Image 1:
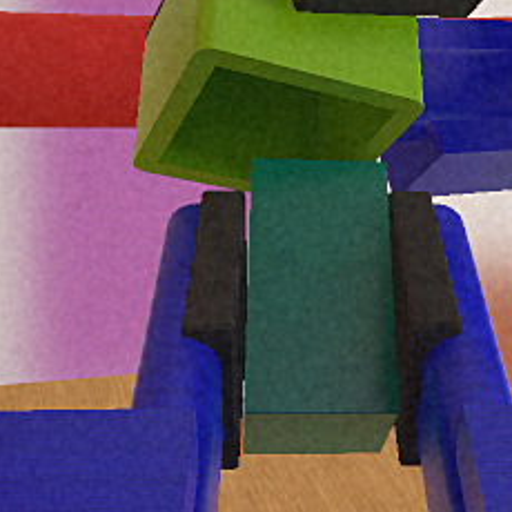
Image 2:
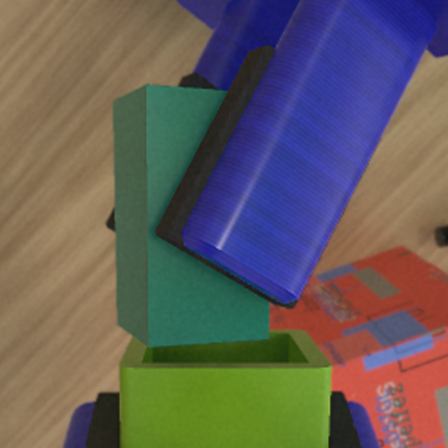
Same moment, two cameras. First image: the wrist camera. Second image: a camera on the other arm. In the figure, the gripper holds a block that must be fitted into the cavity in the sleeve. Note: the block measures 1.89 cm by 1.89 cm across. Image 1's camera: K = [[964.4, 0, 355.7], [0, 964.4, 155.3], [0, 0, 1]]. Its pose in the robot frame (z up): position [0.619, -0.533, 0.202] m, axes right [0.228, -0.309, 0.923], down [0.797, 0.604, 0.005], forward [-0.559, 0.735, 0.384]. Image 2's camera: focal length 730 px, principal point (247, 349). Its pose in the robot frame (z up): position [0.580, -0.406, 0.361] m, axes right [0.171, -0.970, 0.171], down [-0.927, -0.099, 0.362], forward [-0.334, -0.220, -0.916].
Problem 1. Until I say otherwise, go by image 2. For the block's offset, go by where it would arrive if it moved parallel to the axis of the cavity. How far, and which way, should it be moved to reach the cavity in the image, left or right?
5.6 mm right
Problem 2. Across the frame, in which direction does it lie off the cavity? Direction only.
left
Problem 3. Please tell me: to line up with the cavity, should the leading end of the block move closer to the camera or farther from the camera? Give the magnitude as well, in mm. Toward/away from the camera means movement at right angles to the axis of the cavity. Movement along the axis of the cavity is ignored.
Farther, 9.0 mm
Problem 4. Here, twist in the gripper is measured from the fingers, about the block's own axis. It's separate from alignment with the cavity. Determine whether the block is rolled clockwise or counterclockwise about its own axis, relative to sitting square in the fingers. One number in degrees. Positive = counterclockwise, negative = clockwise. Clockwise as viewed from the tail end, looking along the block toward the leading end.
-2
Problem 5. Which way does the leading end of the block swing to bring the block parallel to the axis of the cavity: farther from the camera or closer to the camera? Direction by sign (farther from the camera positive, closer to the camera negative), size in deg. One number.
0
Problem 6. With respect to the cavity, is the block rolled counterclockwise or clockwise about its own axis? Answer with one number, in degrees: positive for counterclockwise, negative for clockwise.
20
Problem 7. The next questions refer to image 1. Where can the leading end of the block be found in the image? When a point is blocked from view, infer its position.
(314, 192)
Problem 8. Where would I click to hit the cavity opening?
(273, 137)
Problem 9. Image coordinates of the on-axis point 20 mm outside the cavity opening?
(271, 266)
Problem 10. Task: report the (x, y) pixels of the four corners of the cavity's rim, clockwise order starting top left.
(215, 65), (397, 111), (319, 195), (157, 162)
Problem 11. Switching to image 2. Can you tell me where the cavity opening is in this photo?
(223, 346)
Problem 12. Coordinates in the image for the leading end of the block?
(189, 332)
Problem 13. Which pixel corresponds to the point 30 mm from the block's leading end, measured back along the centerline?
(190, 137)
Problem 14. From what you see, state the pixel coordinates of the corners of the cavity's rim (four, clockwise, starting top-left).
(152, 332), (289, 332), (309, 363), (141, 362)
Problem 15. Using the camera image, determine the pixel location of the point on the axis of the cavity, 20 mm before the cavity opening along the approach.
(224, 229)
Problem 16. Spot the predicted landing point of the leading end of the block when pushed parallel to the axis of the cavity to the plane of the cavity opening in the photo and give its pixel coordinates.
(189, 357)
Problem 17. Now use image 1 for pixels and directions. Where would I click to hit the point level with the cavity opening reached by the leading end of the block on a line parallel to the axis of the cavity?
(314, 168)
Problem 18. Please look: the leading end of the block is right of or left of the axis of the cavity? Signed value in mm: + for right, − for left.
6.0
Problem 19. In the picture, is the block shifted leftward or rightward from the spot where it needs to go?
It's shifted rightward.
